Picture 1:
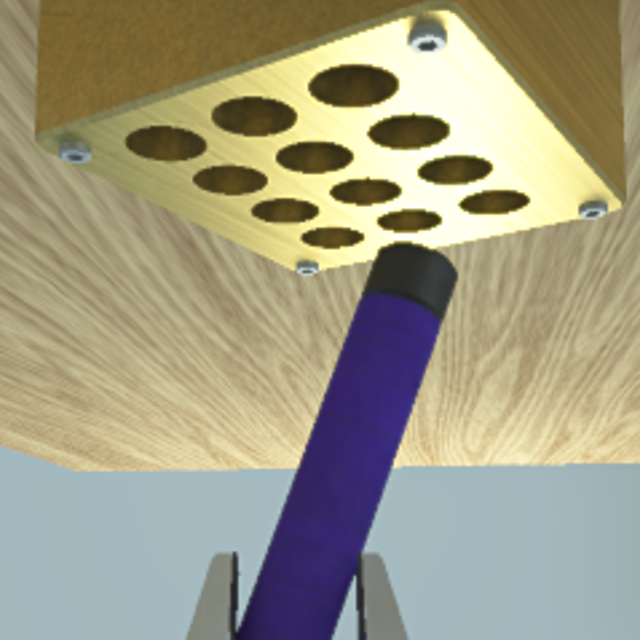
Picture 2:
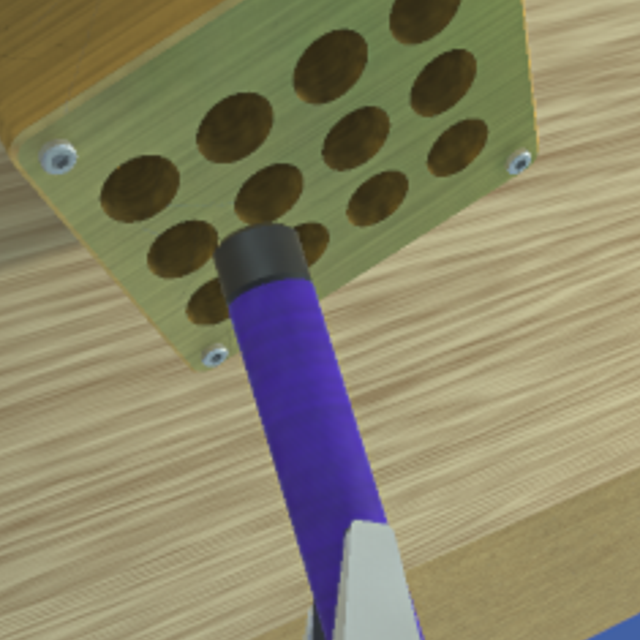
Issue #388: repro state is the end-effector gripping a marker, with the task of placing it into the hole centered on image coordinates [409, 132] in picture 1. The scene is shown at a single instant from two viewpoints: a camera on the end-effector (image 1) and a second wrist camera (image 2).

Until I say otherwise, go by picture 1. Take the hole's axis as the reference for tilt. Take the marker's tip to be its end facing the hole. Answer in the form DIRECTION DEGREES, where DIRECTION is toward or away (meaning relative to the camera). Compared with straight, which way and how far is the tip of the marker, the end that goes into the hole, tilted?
away 8

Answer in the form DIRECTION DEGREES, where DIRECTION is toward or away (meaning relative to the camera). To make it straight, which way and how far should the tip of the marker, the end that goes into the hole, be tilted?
toward 8

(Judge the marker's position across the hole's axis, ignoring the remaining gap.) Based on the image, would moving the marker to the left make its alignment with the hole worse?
No

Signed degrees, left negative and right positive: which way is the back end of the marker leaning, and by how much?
-19°

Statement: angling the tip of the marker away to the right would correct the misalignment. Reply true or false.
false

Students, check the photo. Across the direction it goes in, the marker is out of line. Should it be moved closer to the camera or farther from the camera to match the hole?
Farther

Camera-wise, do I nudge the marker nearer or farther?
farther

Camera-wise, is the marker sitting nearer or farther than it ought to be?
nearer
